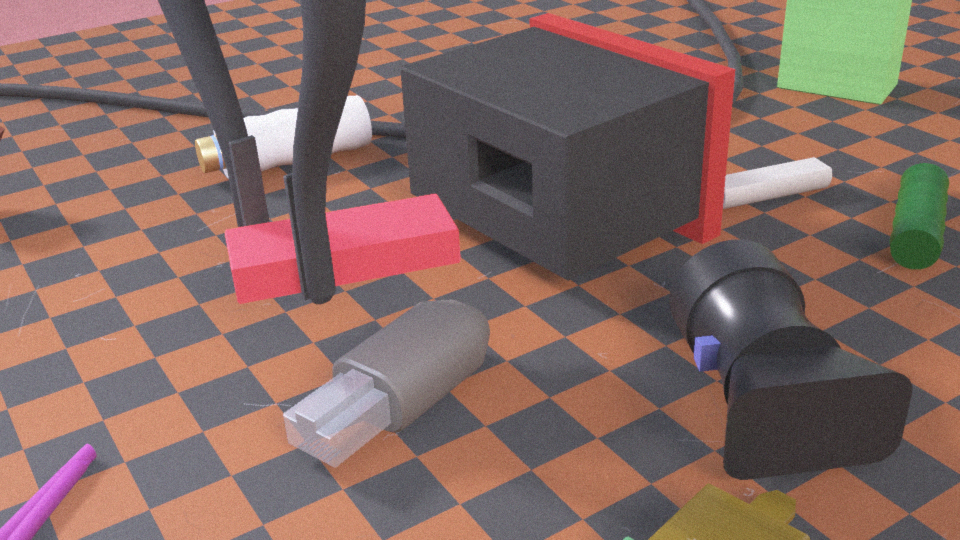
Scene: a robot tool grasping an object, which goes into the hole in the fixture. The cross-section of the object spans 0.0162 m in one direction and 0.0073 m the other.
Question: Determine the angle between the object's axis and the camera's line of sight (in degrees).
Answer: 78.4°
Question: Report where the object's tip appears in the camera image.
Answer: (449, 227)
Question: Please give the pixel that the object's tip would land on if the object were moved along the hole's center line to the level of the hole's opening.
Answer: (544, 187)
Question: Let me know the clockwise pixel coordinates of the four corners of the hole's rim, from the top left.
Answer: (471, 141), (527, 167), (528, 209), (473, 181)
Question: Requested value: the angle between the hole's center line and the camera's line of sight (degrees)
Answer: 55.3°
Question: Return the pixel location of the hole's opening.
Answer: (499, 174)
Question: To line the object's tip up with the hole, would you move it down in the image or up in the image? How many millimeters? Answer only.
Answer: Up, 6 mm
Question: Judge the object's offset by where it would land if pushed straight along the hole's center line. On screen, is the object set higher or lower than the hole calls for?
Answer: lower
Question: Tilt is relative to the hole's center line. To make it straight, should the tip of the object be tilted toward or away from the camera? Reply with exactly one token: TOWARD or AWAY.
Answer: AWAY
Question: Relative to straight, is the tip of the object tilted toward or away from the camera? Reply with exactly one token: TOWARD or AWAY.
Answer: TOWARD
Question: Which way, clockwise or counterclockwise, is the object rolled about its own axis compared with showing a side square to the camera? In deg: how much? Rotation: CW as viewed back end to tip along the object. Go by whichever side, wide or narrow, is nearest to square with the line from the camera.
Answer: Clockwise, 28.3°
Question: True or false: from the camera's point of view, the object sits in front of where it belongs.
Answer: True
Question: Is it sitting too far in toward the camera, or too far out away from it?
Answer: Too far in toward the camera
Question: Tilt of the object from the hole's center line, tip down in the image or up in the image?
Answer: Down
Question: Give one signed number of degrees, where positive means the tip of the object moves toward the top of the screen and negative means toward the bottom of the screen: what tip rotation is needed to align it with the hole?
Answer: 11.5
